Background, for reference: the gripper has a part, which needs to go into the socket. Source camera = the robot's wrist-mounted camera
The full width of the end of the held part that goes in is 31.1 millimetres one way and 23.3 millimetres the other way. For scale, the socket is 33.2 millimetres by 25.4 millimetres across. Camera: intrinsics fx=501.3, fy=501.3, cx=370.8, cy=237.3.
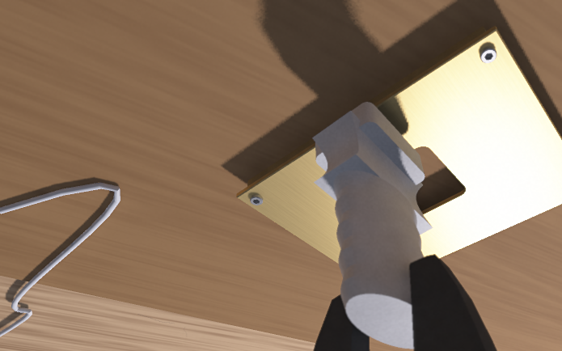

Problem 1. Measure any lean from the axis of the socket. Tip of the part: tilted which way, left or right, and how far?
3° to the left
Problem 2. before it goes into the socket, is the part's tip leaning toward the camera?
no
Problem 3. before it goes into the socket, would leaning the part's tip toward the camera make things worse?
no
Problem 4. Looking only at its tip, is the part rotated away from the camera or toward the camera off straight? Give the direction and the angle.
Away from the camera, 3°
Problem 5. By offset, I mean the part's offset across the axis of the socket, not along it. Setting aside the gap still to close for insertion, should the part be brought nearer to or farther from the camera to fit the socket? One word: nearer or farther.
farther
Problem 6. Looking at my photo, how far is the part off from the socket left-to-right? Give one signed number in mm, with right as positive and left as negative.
-17 mm
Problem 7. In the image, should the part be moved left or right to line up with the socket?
Right
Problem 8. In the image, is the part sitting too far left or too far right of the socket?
Left
